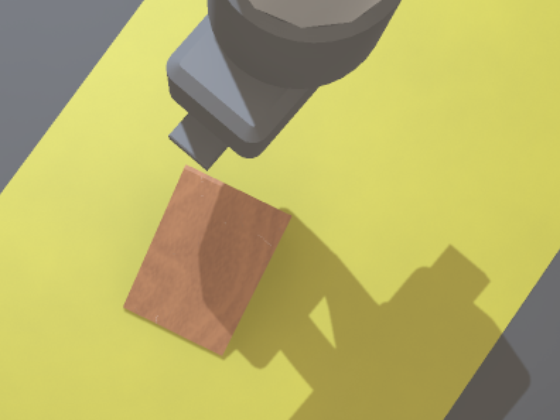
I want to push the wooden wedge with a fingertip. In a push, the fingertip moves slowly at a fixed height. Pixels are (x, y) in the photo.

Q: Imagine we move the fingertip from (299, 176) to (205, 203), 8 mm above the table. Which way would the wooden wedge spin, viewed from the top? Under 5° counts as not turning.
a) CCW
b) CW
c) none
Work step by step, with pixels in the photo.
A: In the photo, it goes mostly left.
The center of mass is at (214, 245).
The push's line passes above the center of mass.
Pushing left, above the center of mass, turns it counterclockwise.
Answer: a
